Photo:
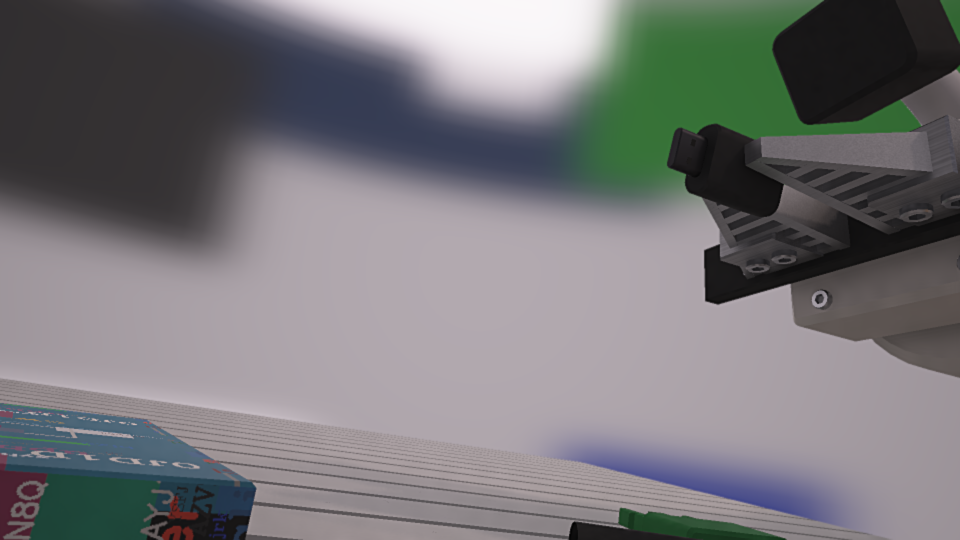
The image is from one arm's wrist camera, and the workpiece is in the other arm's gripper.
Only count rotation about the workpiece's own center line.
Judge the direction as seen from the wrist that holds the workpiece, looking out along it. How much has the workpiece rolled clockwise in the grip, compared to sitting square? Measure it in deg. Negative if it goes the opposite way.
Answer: -19
